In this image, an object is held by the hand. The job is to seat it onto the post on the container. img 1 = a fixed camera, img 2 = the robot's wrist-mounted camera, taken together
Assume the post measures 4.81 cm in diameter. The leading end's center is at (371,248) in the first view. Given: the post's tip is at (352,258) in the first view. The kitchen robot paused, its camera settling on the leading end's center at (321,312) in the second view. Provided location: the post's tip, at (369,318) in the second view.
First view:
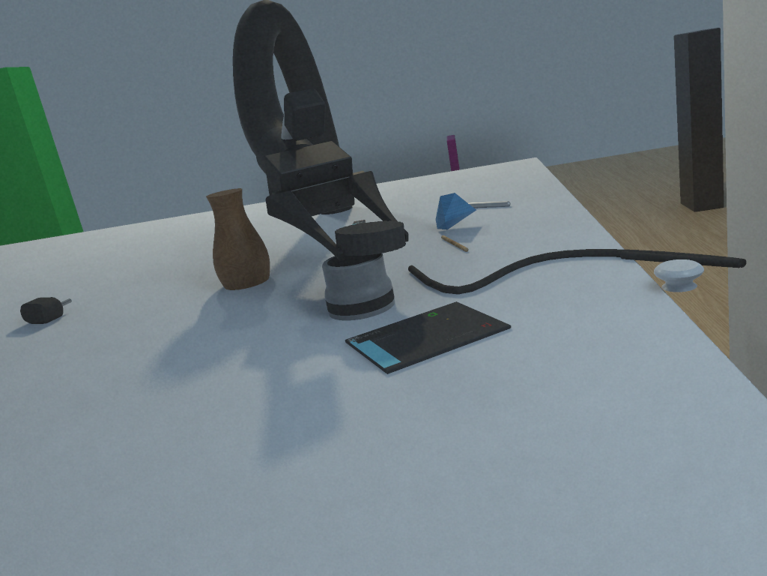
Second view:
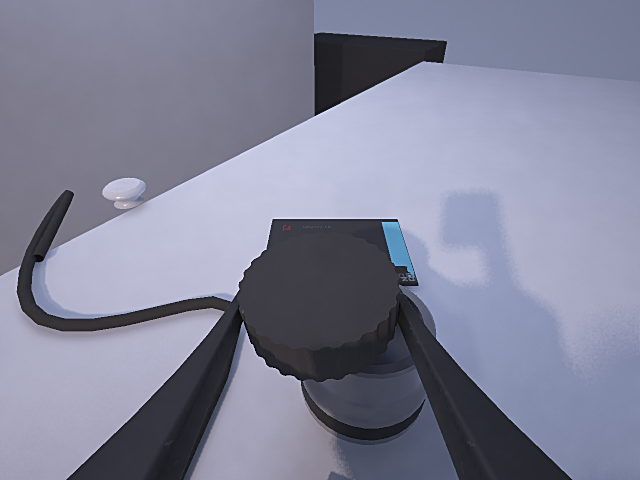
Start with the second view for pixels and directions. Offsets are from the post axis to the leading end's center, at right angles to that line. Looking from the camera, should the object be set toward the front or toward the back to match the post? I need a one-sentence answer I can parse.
It should be set toward the back.
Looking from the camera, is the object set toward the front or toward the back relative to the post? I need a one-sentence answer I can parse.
It is set toward the front.
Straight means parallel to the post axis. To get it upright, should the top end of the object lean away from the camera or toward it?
away
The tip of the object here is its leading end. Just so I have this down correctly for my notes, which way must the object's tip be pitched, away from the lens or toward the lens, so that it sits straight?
Toward
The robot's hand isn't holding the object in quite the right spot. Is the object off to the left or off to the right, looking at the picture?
It's off to the left.
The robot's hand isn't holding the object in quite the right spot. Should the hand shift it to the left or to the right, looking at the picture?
It should shift it to the right.
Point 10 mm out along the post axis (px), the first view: (349,246)
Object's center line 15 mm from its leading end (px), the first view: (369,229)
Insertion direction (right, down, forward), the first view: [0.18, 0.94, 0.30]
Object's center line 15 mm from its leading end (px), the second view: (318,283)
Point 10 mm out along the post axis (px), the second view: (372,299)
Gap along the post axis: 4 mm
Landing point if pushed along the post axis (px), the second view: (321,319)
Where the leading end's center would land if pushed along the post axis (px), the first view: (372,252)
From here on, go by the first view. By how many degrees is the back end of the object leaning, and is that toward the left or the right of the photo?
4°, toward the right.
